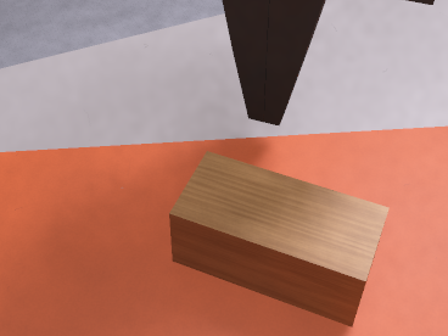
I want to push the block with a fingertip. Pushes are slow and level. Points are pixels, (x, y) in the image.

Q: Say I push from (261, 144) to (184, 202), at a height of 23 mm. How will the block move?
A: It slides, and turns counterclockwise by about 35° (seen from above).
